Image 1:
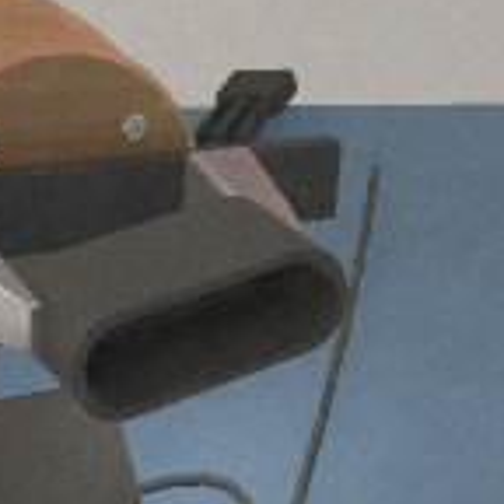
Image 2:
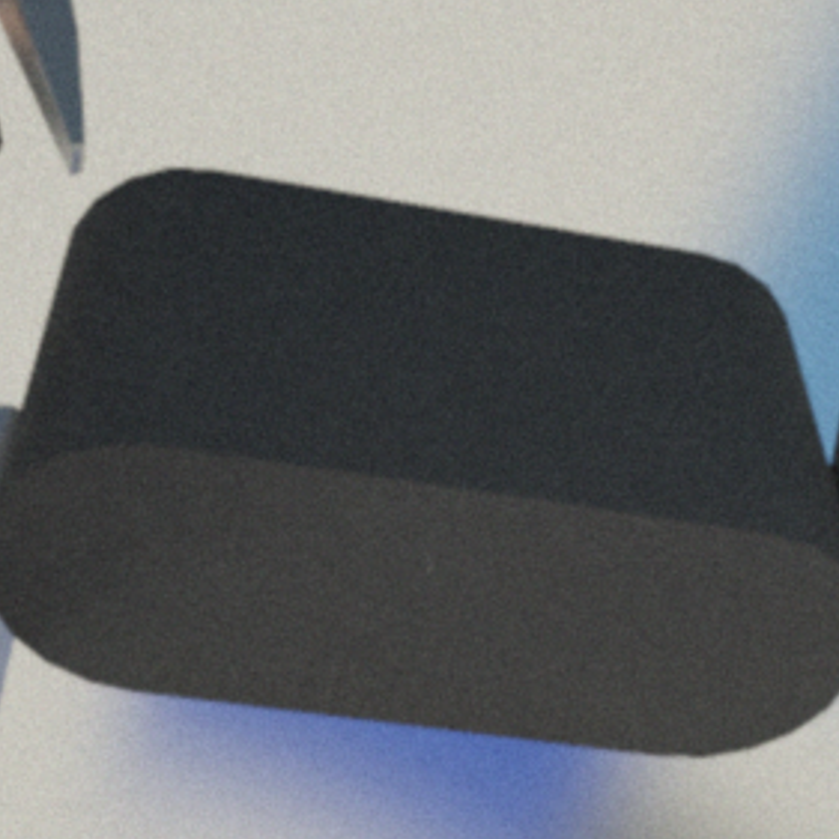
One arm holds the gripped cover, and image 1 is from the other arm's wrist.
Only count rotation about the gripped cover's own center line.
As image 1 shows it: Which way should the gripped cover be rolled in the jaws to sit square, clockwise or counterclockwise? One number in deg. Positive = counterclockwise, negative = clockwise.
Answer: -12
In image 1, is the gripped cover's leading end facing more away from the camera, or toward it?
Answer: toward
